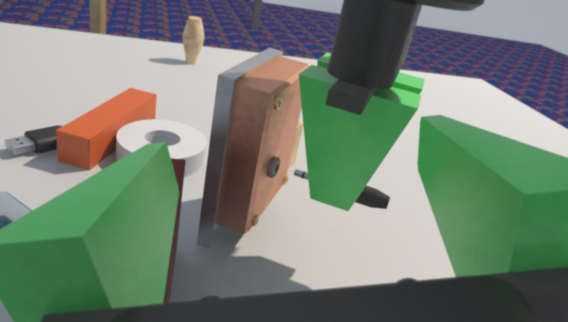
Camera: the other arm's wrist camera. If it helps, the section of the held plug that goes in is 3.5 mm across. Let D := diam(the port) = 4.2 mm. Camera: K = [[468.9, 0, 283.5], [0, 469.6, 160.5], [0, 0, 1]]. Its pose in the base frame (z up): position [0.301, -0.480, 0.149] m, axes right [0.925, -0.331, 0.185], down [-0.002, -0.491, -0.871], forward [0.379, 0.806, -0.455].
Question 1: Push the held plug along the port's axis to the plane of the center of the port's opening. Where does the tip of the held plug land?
[280, 167]
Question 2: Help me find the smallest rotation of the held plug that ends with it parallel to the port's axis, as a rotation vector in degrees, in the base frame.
[0, 0, 0]
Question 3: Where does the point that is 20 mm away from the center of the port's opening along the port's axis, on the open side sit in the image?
[317, 181]
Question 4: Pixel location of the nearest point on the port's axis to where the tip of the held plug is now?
[291, 173]
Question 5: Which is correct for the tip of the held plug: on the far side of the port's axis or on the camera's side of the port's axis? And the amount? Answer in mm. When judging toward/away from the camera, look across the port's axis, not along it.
far side, 7 mm
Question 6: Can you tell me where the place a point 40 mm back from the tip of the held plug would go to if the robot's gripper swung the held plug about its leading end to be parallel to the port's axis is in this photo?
[375, 198]
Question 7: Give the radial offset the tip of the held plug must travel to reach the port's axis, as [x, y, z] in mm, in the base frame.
[-3.9, -4.9, 2.4]
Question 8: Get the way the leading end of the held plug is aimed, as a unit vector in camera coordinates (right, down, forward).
[-0.93, -0.30, 0.20]
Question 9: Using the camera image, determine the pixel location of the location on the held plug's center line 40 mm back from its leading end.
[375, 198]
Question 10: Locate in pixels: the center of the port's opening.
[276, 168]
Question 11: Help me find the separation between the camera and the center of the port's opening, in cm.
22.0 cm
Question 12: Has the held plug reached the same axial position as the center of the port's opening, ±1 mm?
no
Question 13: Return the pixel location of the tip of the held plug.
[294, 172]
